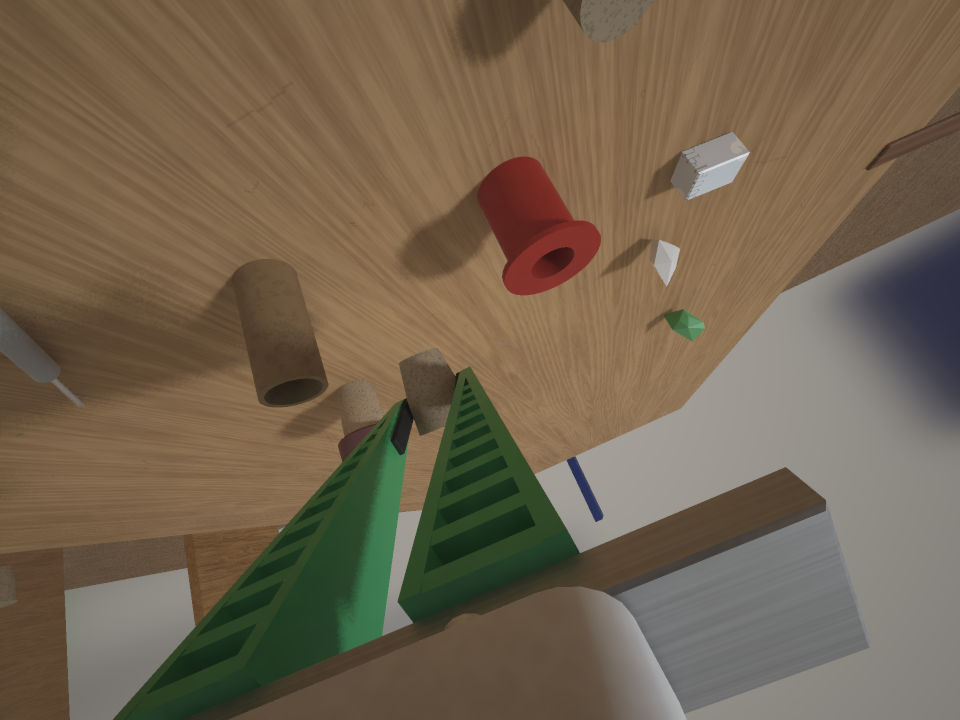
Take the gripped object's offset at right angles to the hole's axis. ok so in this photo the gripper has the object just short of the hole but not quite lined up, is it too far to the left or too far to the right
too far to the right
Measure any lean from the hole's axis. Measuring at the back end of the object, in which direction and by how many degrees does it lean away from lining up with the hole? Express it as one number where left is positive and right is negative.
-4°
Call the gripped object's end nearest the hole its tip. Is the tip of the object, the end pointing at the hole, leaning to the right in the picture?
No
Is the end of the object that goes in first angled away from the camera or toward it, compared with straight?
toward
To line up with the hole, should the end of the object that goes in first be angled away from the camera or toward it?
away
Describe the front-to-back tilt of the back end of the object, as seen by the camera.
Leaning away from the camera
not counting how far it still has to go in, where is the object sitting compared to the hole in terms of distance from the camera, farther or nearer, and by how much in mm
nearer, 6.8 mm
